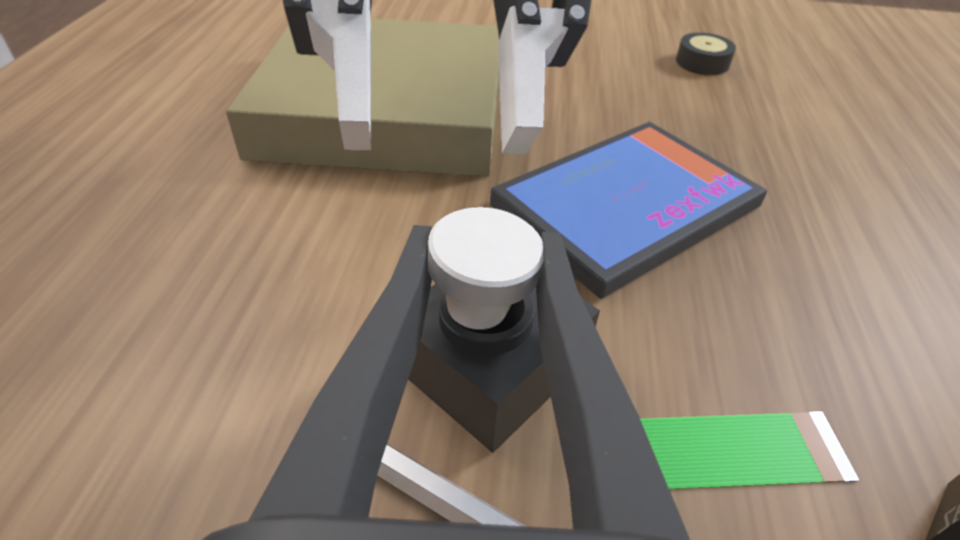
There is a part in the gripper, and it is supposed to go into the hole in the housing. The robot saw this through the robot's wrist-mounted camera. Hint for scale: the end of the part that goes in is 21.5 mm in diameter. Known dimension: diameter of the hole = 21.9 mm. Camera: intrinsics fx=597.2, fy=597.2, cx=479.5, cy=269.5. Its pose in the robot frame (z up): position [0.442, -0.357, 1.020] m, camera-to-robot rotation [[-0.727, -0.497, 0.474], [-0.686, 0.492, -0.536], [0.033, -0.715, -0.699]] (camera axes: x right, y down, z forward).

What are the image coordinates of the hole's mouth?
(486,304)
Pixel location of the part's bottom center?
(476,306)
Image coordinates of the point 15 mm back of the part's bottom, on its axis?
(483,268)
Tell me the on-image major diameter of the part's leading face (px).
59
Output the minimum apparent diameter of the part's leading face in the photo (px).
44
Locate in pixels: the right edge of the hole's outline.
(524,306)
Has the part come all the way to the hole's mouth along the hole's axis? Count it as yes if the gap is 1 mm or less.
yes
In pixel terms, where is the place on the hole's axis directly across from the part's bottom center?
(486,302)
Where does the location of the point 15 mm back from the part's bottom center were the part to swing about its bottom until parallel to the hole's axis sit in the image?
(478,268)
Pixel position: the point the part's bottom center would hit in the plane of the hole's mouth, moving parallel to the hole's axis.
(476,308)
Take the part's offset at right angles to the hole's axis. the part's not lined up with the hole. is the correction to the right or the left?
to the right
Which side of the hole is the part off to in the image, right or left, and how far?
Left, 2.8 mm
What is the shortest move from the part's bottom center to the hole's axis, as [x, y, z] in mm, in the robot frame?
[-1.1, -3.0, 0.0]
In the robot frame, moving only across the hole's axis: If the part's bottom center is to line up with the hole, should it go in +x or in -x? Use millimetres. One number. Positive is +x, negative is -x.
-1.1
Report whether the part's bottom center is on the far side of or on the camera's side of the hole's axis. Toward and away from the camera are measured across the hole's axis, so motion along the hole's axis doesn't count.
camera's side
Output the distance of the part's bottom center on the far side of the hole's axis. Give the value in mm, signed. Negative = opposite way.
-1.5
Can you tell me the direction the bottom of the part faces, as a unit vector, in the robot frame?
[0.06, 0.06, -1.00]
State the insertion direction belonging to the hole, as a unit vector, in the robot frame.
[0.00, 0.00, -1.00]
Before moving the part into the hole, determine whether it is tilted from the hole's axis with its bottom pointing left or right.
left
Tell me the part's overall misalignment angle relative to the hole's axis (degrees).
5
